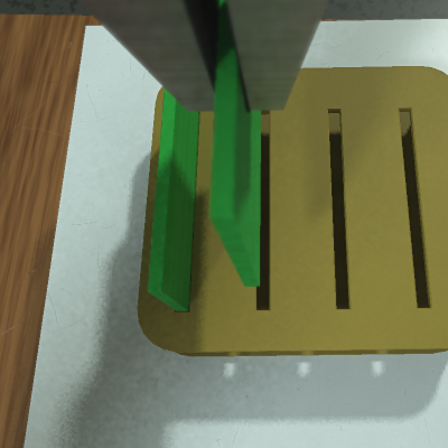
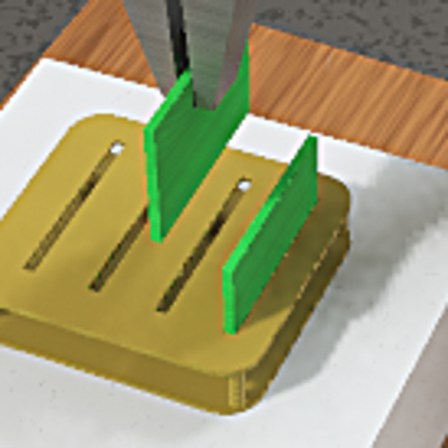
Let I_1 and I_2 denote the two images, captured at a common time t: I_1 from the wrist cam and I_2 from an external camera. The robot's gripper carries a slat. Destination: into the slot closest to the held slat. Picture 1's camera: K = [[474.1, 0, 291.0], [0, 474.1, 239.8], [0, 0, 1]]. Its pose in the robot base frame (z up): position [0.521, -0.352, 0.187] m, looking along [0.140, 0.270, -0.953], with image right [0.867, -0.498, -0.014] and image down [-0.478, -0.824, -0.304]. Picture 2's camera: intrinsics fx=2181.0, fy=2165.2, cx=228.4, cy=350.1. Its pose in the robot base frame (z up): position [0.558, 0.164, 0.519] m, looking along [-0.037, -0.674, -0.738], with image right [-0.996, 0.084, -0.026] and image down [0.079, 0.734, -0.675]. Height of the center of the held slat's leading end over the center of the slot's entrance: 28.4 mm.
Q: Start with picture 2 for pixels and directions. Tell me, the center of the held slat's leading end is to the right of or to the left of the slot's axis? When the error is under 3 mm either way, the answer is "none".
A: none
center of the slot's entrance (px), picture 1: [263, 203]
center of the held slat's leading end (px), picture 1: [253, 157]
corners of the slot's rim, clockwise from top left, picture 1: [257, 110], [269, 110], [269, 310], [255, 310]
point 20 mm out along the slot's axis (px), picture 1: [257, 173]
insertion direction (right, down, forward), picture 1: [0.01, 0.30, 0.95]
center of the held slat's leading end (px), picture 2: [202, 173]
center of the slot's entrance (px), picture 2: [205, 242]
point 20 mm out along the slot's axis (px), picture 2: [203, 194]
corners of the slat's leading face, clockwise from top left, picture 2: [240, 107], [250, 110], [161, 243], [151, 240]
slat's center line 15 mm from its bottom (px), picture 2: [200, 135]
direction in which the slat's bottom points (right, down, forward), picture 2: [0.03, 0.67, 0.74]
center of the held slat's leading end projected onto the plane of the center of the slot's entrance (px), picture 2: [205, 242]
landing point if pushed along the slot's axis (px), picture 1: [262, 203]
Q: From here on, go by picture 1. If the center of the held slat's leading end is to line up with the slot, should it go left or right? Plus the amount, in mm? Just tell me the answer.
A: 0 mm
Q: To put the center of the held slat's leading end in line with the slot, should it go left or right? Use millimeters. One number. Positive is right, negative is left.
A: 0
